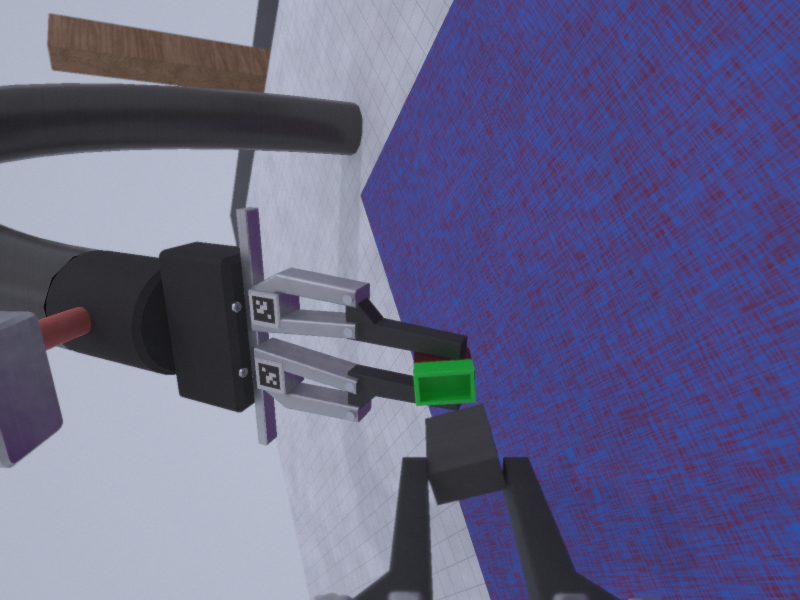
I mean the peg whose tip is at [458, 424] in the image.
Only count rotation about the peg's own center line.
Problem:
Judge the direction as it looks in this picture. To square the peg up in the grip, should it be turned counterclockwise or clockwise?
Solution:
Clockwise
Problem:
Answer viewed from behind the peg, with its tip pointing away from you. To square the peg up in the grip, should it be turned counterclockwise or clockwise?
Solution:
Clockwise
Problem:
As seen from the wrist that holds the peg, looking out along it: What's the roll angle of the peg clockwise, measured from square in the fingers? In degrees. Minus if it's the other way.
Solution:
-16
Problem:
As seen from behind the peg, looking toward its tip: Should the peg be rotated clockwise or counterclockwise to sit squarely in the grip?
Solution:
Clockwise
